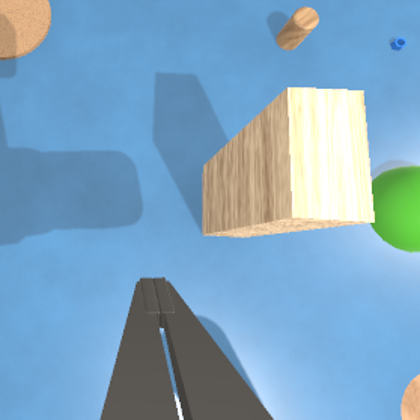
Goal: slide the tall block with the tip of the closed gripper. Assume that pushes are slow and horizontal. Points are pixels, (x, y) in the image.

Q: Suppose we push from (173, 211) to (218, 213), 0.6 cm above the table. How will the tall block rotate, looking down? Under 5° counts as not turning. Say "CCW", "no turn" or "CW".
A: CCW
